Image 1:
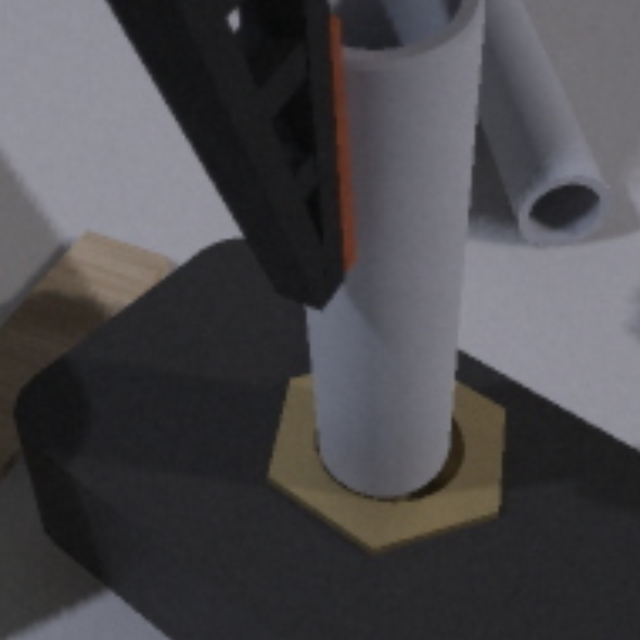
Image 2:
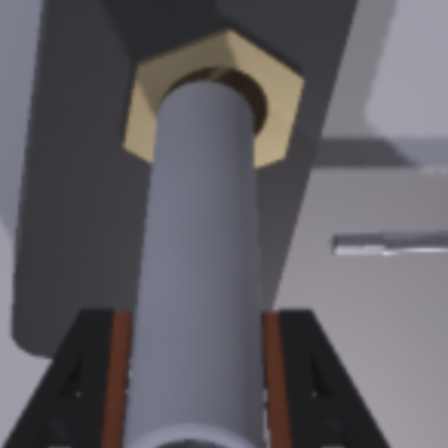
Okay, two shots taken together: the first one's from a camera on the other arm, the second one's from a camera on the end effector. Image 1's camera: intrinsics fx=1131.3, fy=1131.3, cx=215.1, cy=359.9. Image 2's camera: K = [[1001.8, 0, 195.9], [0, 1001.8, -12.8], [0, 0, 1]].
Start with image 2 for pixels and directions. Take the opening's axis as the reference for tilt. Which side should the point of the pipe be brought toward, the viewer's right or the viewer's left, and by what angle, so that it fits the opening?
The viewer's left, 8.4°
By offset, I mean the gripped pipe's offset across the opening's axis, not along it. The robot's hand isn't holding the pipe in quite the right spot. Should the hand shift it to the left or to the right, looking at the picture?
It should shift it to the right.
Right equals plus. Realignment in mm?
1.6 mm
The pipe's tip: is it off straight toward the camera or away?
Away, by 2.1°.
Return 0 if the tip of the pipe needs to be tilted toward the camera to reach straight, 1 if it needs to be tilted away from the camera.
0
